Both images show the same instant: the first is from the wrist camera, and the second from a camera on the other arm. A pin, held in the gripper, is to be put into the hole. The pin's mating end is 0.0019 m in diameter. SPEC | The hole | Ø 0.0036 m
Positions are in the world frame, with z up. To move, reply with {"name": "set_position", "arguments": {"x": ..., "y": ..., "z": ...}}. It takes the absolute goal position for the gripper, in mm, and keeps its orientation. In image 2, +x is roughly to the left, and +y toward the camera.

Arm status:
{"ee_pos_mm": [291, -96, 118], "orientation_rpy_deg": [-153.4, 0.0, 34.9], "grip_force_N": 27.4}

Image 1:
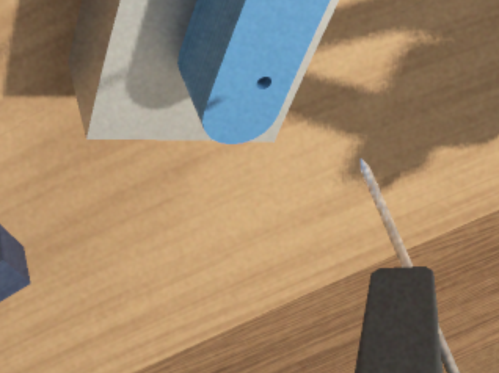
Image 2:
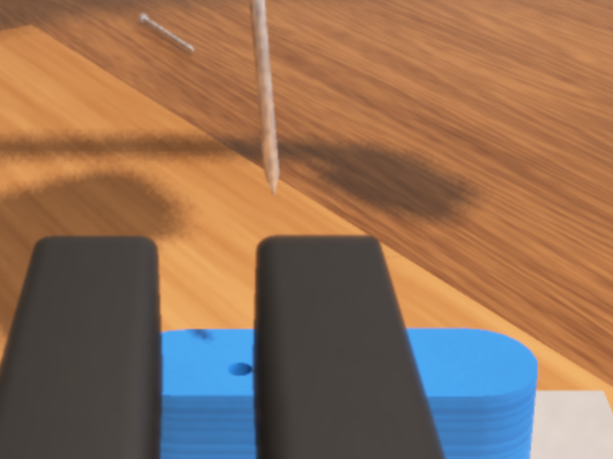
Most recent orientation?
[-153.4, 0.0, 34.9]
